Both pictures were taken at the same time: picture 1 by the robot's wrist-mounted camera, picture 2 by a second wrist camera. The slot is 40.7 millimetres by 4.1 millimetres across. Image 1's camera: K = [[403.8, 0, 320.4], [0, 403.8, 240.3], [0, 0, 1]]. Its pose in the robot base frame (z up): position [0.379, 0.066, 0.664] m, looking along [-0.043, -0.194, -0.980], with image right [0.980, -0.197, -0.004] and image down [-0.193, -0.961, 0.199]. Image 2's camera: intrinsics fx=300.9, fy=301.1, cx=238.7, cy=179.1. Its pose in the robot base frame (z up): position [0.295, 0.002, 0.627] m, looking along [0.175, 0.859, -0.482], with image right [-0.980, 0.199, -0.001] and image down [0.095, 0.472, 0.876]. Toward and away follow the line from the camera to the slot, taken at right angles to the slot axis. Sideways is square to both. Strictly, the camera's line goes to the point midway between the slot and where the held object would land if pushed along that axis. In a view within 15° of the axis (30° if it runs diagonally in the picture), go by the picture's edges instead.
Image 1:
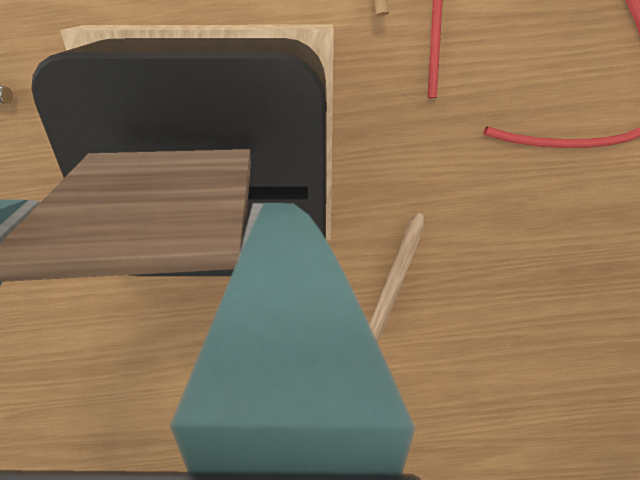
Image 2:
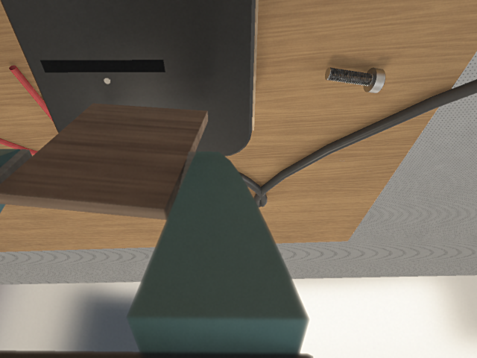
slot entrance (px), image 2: (103, 66)
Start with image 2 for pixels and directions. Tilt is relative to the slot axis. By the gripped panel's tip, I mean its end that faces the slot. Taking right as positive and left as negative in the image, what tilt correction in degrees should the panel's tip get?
-7°
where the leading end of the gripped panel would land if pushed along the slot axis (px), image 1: (179, 149)
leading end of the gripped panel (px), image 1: (172, 157)
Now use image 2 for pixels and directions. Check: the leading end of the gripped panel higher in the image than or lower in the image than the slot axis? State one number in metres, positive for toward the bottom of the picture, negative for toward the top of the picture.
0.0134
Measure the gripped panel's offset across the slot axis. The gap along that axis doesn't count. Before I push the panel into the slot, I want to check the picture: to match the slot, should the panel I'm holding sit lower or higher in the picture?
higher
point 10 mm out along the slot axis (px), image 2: (91, 77)
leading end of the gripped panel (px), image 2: (150, 111)
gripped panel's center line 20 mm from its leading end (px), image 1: (154, 192)
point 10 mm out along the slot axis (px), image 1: (231, 209)
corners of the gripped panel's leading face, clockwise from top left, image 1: (88, 153), (249, 149), (250, 162), (93, 166)
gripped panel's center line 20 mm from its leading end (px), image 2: (126, 142)
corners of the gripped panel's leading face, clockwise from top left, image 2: (93, 103), (207, 110), (208, 120), (96, 112)
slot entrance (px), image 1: (238, 193)
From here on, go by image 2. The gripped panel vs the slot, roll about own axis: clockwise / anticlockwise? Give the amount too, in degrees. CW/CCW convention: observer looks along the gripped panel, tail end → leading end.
1° clockwise
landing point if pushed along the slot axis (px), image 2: (154, 103)
